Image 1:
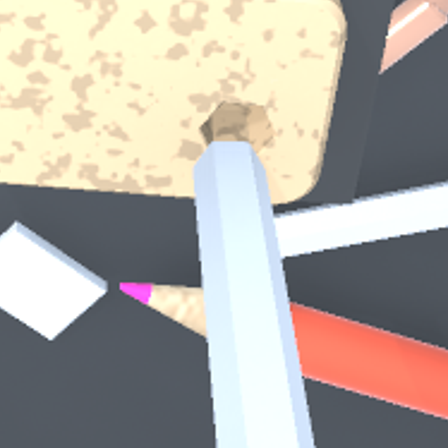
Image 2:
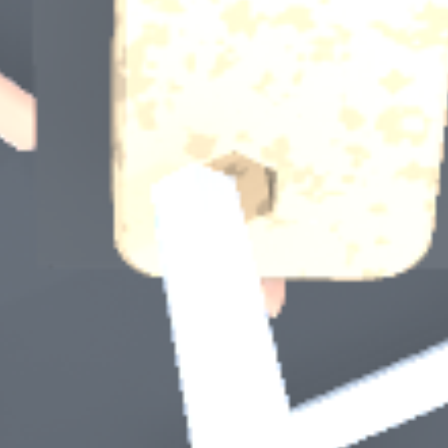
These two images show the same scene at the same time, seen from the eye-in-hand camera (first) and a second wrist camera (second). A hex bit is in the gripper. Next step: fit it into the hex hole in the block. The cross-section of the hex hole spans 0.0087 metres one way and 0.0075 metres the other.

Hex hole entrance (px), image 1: [238, 132]
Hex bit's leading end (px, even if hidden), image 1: [228, 166]
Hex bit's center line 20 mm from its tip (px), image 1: [243, 279]
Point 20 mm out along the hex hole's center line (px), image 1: [252, 250]
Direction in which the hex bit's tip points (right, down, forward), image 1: [0.02, -0.39, 0.92]
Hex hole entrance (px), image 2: [231, 193]
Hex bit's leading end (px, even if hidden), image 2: [193, 197]
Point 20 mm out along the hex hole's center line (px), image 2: [253, 347]
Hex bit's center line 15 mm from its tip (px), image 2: [216, 310]
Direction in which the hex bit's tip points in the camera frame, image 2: [-0.04, -0.45, 0.89]
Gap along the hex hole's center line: 1.6 mm
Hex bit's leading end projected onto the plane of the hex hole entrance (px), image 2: [192, 186]
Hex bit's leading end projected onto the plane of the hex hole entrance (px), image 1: [227, 157]
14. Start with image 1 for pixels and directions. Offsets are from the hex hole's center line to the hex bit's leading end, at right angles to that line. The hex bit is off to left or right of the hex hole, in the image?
Left
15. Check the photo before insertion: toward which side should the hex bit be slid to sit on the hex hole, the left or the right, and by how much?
The right, 1.5 mm
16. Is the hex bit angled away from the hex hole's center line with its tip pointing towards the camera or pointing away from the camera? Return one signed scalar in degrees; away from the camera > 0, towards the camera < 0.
3
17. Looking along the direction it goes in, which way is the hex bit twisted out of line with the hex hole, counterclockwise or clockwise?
It's twisted 4° counterclockwise out of line.
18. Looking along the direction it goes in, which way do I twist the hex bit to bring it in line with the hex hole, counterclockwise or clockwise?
Twist it 4° clockwise.
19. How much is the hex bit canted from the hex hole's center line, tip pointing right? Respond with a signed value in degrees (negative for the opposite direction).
-1
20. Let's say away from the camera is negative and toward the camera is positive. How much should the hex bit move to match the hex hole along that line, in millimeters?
+3.3 mm
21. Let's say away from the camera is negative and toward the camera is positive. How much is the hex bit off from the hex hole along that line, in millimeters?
-3.3 mm
